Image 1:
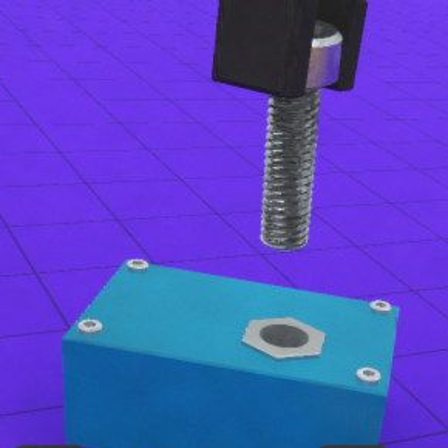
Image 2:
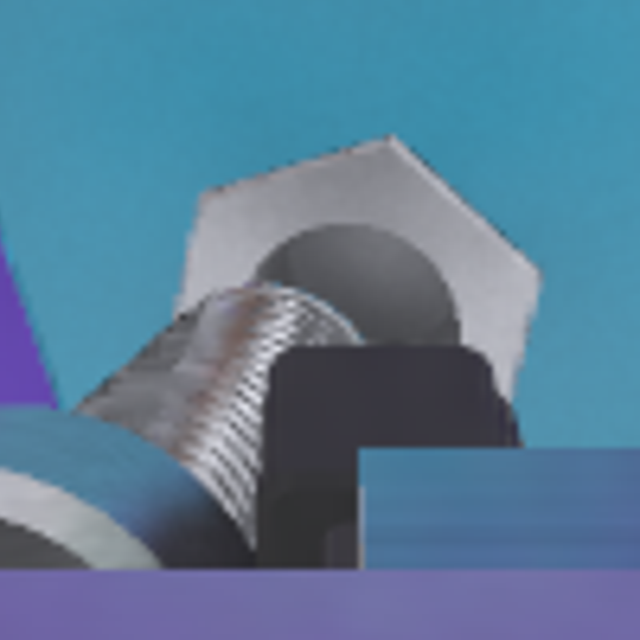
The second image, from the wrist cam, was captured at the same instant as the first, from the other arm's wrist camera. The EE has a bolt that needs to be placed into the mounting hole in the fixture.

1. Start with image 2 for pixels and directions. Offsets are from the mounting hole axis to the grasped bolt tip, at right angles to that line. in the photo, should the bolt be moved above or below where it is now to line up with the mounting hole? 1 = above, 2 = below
2
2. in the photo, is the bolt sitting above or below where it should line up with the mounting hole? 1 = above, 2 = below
1
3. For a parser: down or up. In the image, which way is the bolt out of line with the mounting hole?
up
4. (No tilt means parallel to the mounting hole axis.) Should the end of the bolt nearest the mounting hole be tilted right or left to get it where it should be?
left
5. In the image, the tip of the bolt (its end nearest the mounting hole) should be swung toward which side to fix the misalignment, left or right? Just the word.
left
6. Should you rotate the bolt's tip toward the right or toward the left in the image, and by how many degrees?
Toward the left, 6°
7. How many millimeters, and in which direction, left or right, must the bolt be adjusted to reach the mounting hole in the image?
1.6 mm, right
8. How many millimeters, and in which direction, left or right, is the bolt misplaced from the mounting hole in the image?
1.6 mm, left
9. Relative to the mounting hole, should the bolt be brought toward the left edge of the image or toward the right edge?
It should be brought toward the right edge.
